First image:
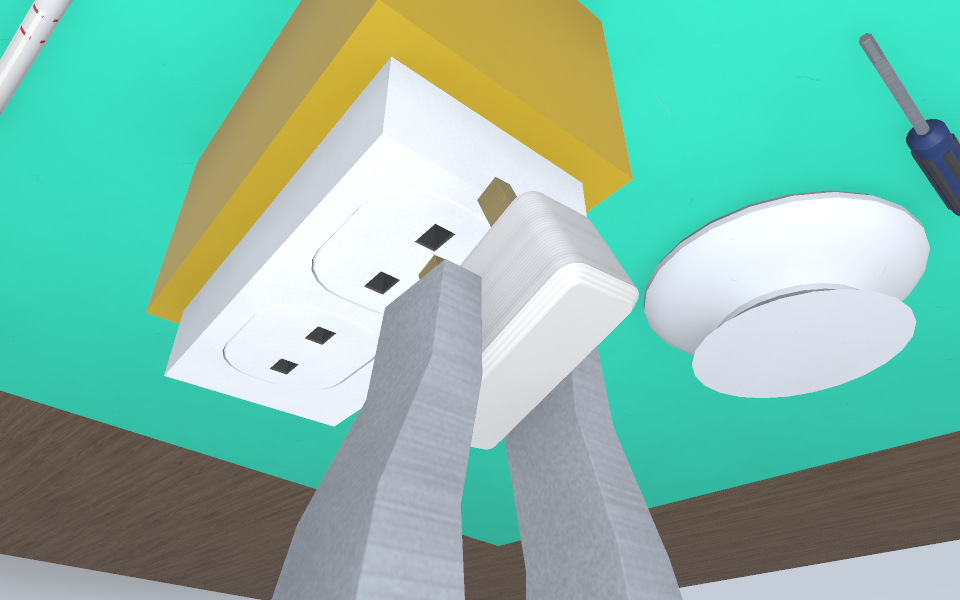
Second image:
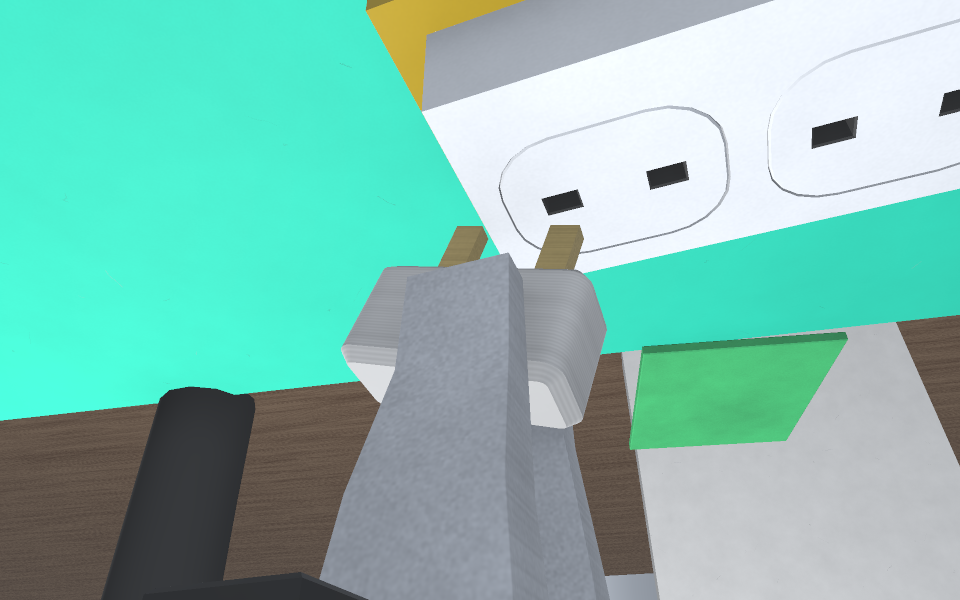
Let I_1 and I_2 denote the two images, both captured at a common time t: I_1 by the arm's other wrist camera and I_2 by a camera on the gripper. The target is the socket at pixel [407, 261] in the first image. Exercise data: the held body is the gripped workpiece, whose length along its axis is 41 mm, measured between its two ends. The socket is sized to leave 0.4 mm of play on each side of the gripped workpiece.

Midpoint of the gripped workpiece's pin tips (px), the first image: (461, 229)
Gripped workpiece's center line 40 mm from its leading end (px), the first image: (526, 370)
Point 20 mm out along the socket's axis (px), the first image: (402, 332)
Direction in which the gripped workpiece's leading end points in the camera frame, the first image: [-0.30, -0.68, 0.67]
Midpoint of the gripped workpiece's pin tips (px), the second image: (519, 230)
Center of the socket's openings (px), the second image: (614, 189)
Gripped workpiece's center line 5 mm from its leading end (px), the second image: (512, 247)
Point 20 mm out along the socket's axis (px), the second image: (627, 264)
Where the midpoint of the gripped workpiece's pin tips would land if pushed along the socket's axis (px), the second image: (518, 214)
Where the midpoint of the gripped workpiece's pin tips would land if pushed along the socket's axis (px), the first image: (461, 214)

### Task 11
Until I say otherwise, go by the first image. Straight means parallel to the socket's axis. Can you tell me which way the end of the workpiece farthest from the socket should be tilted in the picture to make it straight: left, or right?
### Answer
Left

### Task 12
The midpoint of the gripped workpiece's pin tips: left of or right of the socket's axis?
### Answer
Right

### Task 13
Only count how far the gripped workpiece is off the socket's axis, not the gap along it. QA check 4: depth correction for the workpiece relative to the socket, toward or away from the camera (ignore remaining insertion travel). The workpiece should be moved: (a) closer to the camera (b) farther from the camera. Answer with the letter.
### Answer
b

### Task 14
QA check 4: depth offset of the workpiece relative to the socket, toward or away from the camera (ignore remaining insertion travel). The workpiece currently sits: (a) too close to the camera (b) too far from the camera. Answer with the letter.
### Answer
a

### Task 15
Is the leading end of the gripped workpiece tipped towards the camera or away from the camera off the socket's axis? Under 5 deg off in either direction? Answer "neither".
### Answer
Away

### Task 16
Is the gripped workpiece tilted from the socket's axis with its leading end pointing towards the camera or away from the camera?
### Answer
Away

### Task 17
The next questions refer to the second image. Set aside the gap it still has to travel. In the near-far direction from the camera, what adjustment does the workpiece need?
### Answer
Move it nearer the camera.

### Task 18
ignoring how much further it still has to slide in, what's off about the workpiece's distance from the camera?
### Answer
it's too far

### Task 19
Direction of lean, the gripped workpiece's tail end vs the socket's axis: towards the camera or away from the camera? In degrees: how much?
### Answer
Towards, 4 deg

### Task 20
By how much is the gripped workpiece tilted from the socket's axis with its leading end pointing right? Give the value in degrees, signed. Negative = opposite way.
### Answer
19

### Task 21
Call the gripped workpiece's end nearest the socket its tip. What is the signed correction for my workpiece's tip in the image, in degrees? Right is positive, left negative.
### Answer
-19°
